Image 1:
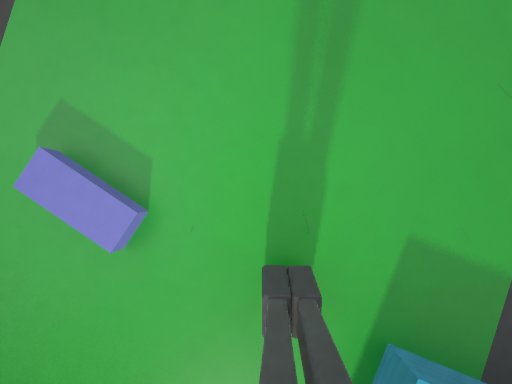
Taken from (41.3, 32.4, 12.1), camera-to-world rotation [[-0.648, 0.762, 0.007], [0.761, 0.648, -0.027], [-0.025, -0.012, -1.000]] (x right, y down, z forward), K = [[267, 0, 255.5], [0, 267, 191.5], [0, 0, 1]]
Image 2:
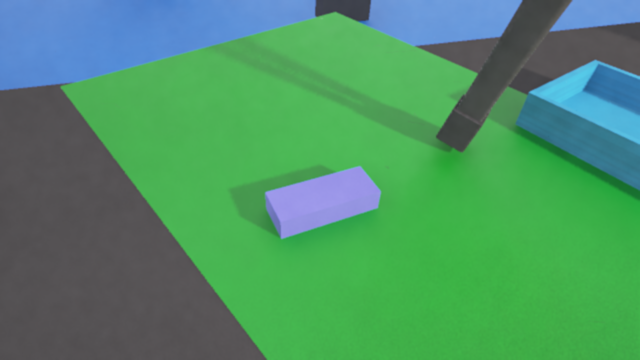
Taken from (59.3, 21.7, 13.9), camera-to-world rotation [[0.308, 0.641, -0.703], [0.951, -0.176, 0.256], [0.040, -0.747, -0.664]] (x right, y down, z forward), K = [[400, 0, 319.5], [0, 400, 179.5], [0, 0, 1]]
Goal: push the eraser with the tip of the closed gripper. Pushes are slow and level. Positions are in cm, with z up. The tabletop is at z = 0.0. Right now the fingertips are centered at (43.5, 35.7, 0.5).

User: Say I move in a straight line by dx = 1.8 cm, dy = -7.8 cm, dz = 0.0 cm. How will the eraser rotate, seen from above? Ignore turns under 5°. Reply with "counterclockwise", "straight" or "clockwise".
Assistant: counterclockwise

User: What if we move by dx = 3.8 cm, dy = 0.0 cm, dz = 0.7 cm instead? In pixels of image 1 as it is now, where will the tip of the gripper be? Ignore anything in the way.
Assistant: (226, 361)
